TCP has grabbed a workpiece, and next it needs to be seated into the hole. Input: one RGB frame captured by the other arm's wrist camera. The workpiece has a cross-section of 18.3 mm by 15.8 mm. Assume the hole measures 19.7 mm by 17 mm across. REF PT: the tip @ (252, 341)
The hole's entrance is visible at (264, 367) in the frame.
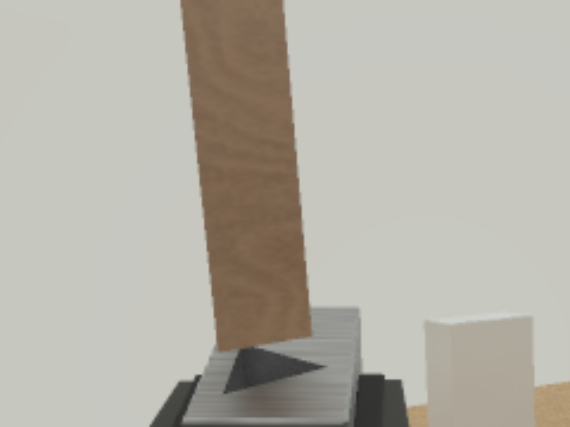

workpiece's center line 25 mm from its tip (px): (238, 198)
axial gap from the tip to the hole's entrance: 4.7 mm
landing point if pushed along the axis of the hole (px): (254, 364)
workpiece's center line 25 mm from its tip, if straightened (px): (239, 204)
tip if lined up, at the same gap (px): (262, 344)

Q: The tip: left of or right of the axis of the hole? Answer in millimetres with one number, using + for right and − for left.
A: -1.7

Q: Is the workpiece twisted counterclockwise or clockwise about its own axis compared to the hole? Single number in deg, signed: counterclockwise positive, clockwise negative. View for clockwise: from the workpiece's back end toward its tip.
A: 8

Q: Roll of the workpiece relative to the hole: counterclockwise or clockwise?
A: counterclockwise

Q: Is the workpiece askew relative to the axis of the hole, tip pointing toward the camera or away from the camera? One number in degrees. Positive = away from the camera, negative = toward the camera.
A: -17

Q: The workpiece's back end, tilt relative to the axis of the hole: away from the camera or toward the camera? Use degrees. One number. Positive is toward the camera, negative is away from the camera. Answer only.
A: -17

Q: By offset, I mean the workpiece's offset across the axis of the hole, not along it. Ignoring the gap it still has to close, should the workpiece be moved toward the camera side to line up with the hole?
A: Yes

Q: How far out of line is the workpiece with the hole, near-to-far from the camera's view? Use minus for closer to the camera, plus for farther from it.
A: +1.4 mm
